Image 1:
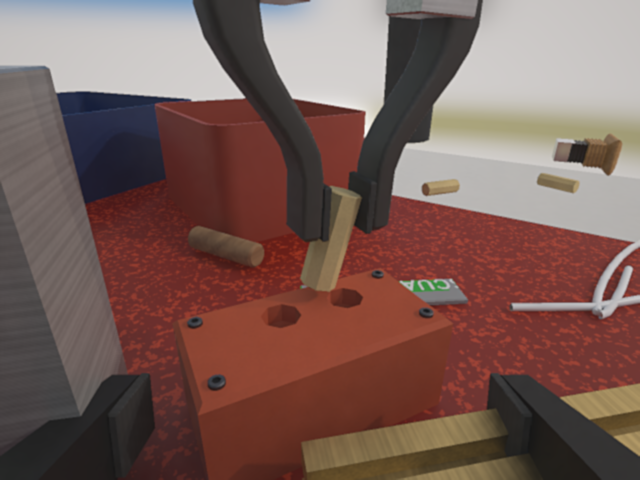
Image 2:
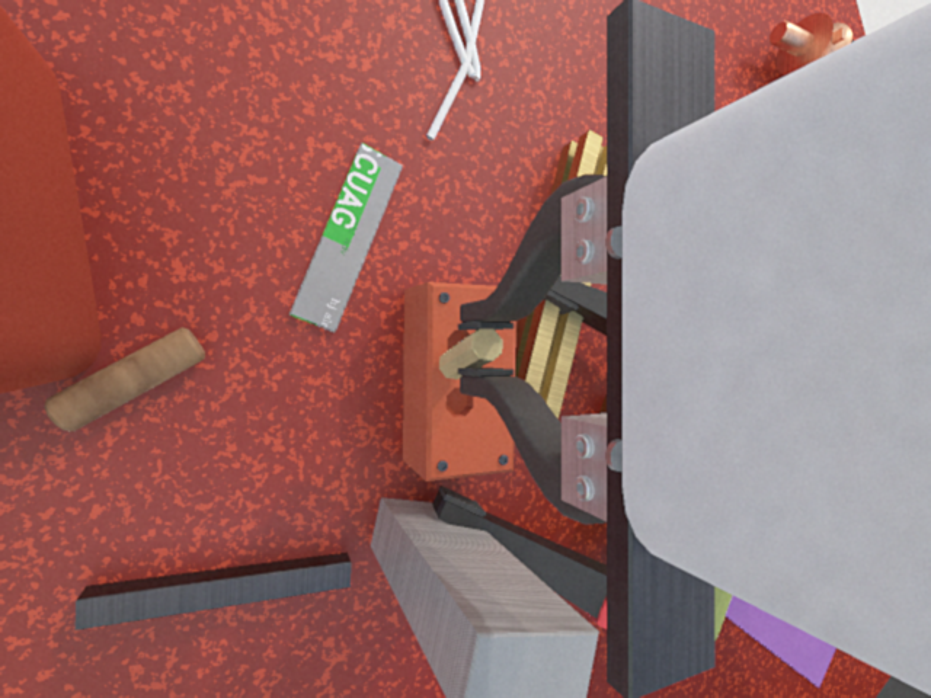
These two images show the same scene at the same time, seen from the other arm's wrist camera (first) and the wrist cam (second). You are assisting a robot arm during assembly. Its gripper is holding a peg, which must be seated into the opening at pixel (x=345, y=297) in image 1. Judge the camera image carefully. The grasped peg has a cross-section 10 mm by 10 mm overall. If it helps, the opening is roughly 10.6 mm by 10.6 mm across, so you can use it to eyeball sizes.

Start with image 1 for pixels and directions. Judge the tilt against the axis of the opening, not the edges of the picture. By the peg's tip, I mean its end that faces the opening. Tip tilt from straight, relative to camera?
8° toward the camera.
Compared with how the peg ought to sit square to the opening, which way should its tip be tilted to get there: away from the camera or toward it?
Away from the camera
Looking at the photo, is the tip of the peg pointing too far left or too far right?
It's pointing too far left.
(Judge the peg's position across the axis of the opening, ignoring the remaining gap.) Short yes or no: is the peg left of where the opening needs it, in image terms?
Yes
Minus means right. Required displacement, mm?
-9 mm
